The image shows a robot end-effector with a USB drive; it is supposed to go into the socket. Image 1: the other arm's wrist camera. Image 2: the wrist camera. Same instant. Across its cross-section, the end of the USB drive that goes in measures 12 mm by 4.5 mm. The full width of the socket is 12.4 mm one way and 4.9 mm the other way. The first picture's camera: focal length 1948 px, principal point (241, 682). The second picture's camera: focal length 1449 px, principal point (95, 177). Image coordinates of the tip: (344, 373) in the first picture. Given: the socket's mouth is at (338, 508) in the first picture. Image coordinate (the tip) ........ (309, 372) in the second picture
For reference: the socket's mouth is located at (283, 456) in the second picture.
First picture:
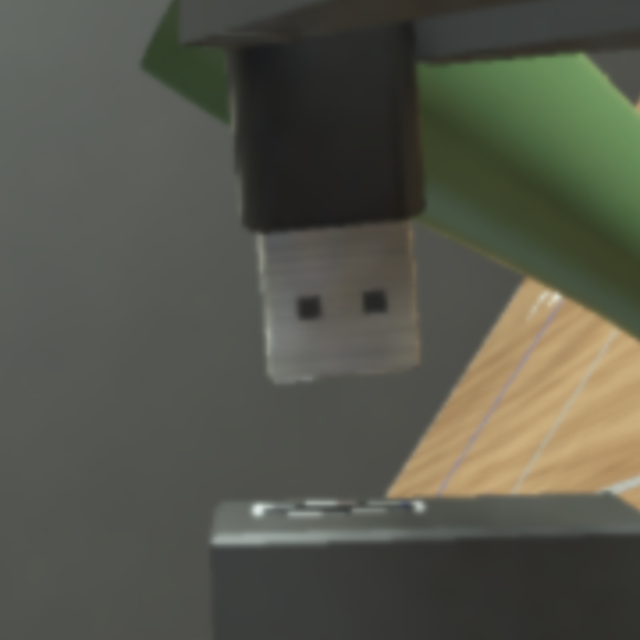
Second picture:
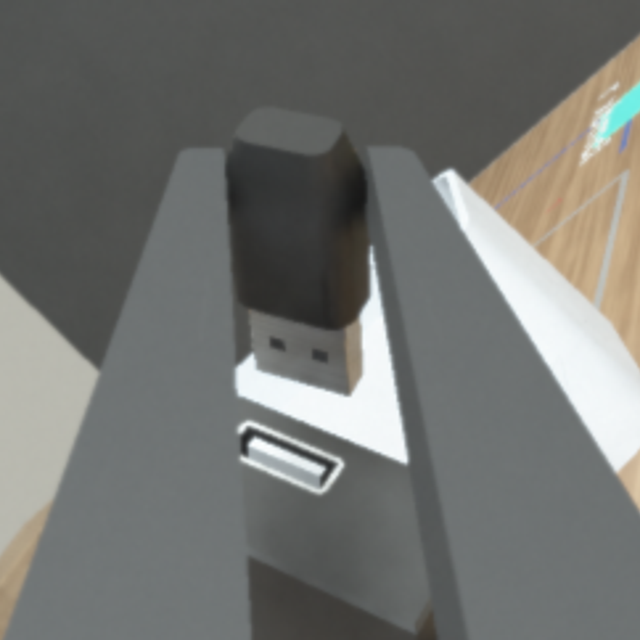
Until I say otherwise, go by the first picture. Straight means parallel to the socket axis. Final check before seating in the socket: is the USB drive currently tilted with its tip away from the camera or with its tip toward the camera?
It is tilted with its tip 3° away from the camera.

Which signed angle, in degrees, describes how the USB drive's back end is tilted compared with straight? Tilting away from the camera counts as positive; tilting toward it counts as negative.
-3°

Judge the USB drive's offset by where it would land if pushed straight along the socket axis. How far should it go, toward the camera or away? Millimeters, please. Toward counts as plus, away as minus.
+4.7 mm

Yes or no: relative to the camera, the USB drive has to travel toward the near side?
Yes
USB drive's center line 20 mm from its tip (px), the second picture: (298, 241)

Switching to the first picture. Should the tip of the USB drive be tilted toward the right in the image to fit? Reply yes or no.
no

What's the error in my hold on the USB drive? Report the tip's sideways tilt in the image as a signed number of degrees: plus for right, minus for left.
3°
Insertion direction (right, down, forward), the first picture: [0.03, 0.98, 0.21]
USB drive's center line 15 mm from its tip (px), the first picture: (329, 184)
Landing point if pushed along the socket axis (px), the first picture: (346, 501)
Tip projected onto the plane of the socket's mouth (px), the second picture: (308, 434)

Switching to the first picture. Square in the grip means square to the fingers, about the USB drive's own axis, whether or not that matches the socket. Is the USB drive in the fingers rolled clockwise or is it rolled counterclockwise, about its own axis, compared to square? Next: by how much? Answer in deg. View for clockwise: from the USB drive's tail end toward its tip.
28° clockwise
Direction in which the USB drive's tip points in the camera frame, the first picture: [0.09, 0.96, 0.26]
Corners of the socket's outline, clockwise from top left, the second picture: (247, 424), (339, 463), (320, 490), (227, 450)
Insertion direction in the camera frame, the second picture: [0.07, 0.80, 0.59]
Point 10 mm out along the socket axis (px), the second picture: (283, 396)

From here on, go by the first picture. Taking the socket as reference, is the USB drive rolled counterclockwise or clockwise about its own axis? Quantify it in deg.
4° counterclockwise

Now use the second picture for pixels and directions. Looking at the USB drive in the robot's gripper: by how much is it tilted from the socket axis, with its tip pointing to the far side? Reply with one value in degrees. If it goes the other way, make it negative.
+1

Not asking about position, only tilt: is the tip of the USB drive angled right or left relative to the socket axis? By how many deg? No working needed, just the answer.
4° right

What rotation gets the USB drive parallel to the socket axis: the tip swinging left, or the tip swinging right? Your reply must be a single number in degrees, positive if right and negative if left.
-4
